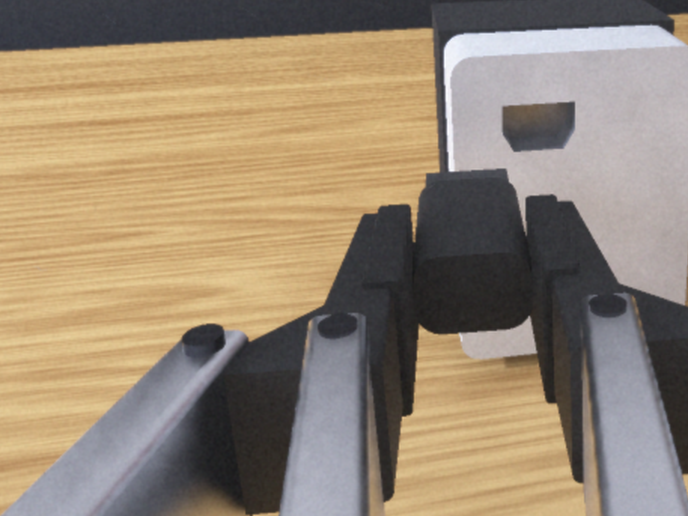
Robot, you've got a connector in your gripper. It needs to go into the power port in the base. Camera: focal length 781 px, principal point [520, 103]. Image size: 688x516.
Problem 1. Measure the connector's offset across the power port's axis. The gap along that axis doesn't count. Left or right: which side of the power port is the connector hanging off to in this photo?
left
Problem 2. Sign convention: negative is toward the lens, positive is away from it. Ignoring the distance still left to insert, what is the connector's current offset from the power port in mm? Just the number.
0.6
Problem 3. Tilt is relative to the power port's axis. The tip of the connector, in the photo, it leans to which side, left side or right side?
right
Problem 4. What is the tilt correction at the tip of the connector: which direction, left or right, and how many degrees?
Left, 3°
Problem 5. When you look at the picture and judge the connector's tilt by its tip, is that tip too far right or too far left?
The tip is too far right.
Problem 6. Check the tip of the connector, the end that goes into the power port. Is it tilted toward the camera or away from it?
Away from it
